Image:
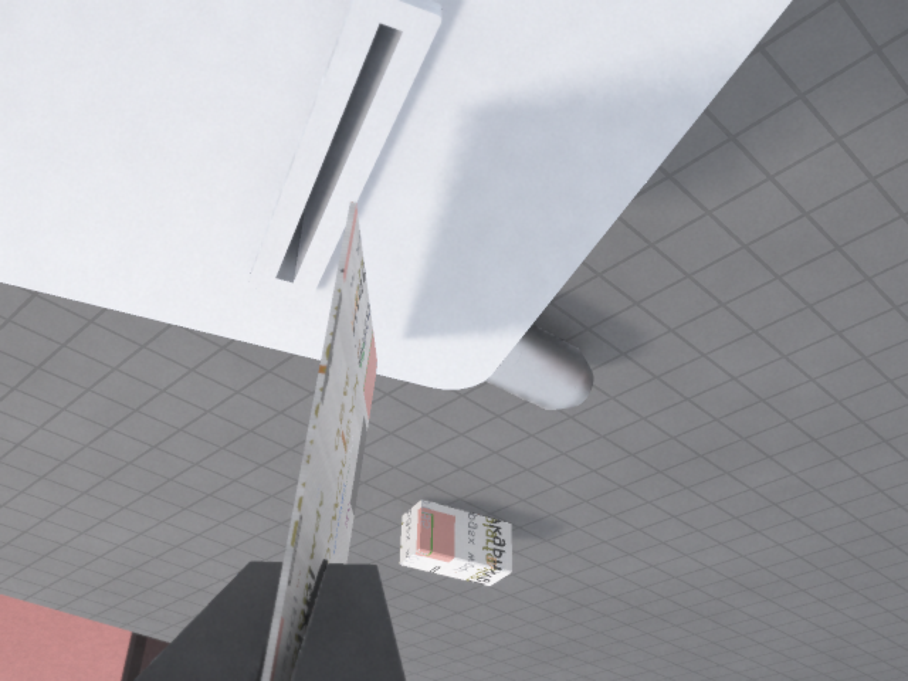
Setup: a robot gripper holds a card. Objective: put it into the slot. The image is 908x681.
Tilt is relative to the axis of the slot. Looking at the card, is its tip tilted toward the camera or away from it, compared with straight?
toward
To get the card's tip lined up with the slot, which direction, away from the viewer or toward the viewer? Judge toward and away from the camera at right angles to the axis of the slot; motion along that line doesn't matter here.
toward
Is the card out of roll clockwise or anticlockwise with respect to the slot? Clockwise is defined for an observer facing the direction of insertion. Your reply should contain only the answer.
anticlockwise
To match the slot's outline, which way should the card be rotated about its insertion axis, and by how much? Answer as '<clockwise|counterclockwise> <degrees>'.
clockwise 21
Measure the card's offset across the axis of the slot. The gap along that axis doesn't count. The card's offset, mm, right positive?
7.9 mm
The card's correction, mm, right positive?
-7.9 mm
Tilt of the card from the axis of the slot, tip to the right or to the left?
right
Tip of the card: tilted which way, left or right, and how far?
3° to the right
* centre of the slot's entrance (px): [330, 172]
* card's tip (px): [366, 294]
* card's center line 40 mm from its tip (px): [327, 526]
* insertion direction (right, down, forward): [0.02, -0.80, 0.60]
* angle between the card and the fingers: 50°
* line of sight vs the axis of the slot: 44°
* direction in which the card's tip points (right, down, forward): [0.10, -0.89, 0.44]
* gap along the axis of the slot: 6.9 mm
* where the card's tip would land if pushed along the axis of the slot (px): [369, 263]
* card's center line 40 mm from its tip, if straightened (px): [345, 510]
